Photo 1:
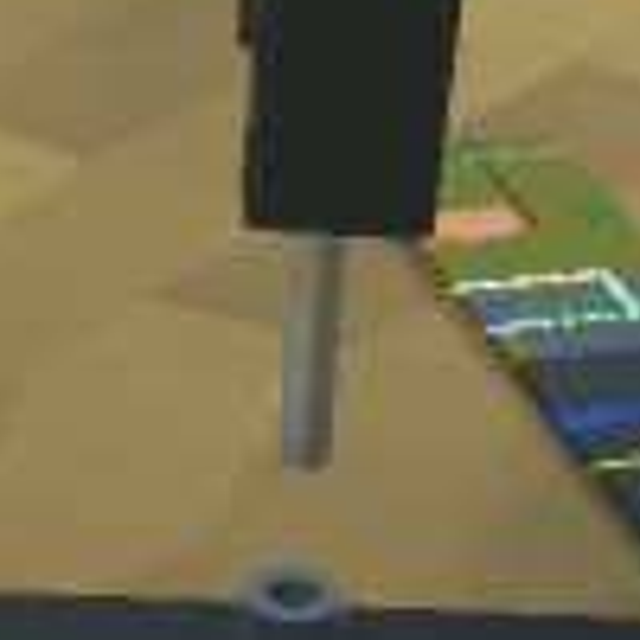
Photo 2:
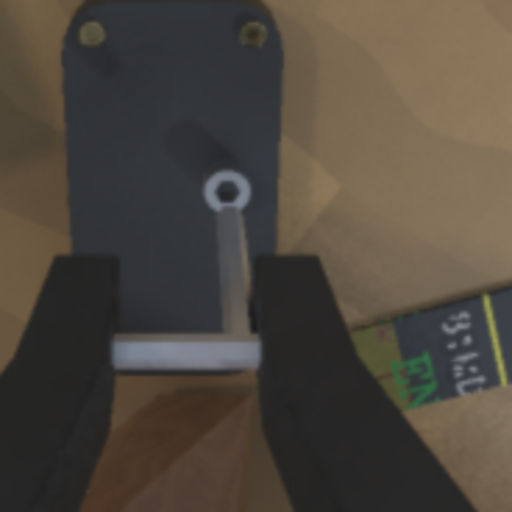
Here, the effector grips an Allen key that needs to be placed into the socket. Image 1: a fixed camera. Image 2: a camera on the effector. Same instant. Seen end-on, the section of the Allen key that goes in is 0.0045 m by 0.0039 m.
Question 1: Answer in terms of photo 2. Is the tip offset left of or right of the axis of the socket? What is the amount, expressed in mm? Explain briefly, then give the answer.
Tip at [229, 215], socket at [227, 192]
Gap along the axis ≈ 11.3 mm
Pushed straight in, it lands at [227, 192]
Its miss has a component of 0.1 px left
Scale that way ≈ 5.6 px/mm
Offset = 0.1 / 5.6 = 0.0 mm
So: 0.0 mm

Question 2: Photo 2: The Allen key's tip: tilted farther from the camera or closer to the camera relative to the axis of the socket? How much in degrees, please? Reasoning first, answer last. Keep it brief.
If it were straight, the Allen key would be seen about 22° from end-on
It's seen about 22° from end-on
Its tail end leans 22 - 22 = 0°
So: 0°

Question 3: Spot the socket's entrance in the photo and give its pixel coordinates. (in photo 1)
[292, 593]

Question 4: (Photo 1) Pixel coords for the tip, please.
[302, 460]

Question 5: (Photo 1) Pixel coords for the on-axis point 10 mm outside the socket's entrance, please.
[301, 475]

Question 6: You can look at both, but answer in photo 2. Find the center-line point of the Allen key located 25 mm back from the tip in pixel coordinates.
[235, 277]

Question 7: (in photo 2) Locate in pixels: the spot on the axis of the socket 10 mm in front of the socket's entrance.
[229, 213]

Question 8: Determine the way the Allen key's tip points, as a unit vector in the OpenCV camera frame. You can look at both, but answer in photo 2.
[0.00, -0.44, 0.90]

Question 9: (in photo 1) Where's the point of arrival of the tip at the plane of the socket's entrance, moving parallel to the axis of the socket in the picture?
[292, 593]

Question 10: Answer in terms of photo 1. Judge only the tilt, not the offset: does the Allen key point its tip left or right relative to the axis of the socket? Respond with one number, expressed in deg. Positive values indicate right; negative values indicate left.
0
